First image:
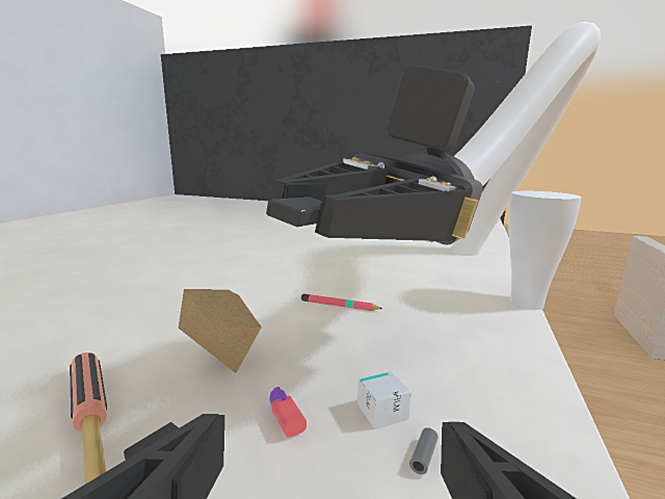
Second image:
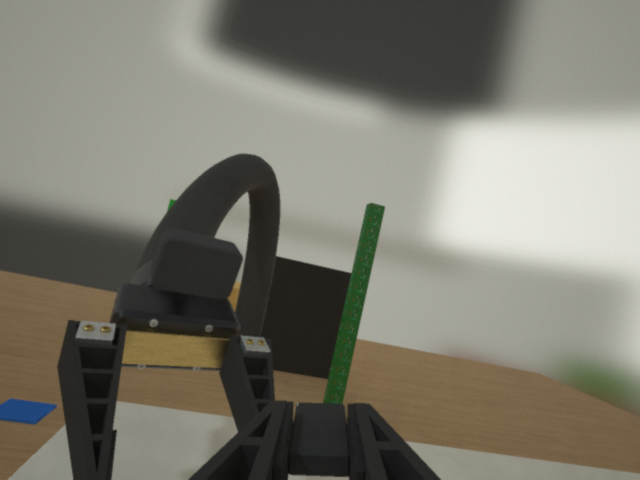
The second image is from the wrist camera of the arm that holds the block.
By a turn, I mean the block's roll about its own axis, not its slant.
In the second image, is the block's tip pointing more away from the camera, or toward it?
Away
